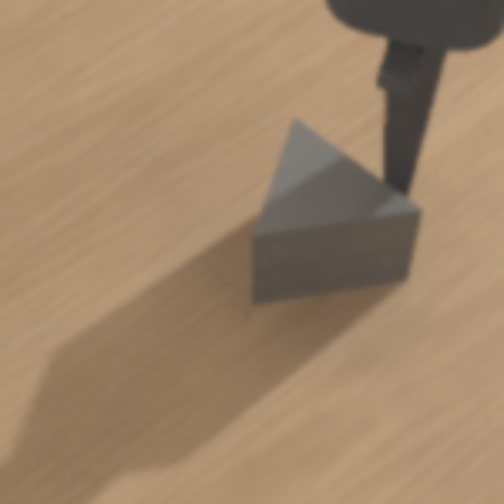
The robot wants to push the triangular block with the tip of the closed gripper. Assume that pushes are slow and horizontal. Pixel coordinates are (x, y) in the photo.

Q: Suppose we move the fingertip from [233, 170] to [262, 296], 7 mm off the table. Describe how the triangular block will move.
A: It slides, and turns counterclockwise by about 15° (seen from above).
